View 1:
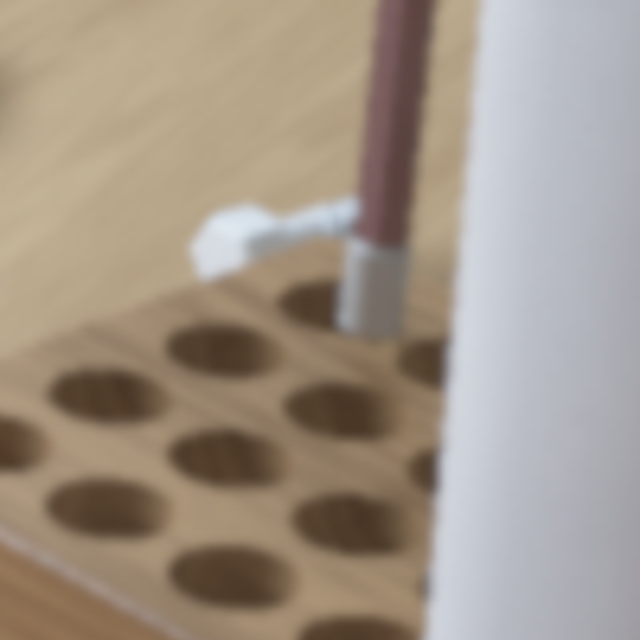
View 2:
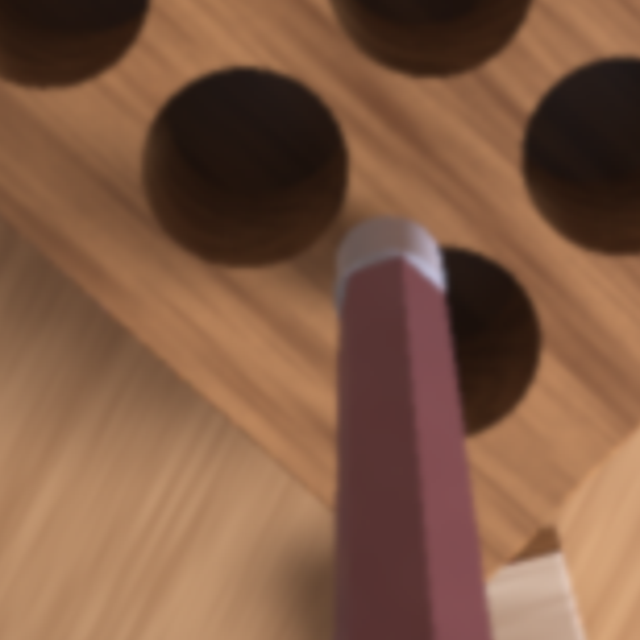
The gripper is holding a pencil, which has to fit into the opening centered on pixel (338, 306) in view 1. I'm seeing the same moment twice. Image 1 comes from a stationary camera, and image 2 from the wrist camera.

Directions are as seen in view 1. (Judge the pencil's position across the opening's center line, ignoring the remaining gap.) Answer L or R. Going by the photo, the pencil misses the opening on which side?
R

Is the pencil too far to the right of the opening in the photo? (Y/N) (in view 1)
Y

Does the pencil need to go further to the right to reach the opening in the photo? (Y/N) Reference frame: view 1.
N

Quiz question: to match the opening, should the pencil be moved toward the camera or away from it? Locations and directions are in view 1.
Away from it
